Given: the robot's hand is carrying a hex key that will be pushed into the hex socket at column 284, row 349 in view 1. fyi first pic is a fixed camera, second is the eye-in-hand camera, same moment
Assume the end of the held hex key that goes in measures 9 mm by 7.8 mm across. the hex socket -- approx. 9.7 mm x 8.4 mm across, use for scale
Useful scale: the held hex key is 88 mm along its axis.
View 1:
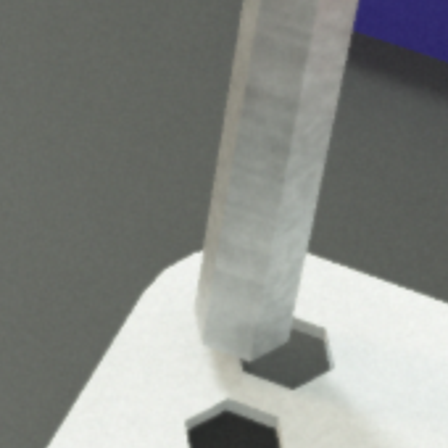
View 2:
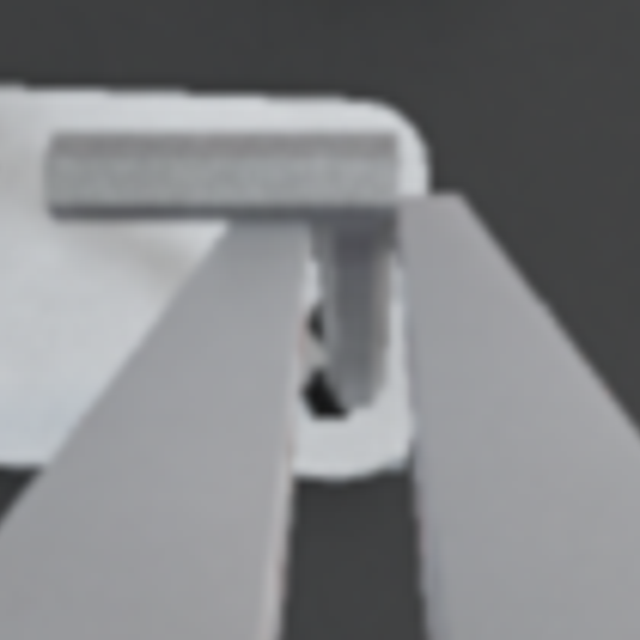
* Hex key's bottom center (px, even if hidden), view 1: (239, 329)
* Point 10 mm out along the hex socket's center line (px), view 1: (298, 272)
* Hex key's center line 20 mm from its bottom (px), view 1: (270, 160)
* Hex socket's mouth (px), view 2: (329, 393)
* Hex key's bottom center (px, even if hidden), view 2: (356, 383)
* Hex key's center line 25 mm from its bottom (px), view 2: (356, 338)
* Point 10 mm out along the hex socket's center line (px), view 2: (329, 375)
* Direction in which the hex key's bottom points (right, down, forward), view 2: [-0.01, 0.43, 0.90]
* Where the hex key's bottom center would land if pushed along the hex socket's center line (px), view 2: (356, 386)
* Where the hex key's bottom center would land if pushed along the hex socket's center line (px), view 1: (237, 343)
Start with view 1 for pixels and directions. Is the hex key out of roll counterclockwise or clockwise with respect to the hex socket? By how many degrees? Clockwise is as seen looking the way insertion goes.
2 degrees counterclockwise
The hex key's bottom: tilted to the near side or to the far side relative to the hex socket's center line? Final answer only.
Near side
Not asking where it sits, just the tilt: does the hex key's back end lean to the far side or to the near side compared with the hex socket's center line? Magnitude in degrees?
2 degrees to the far side
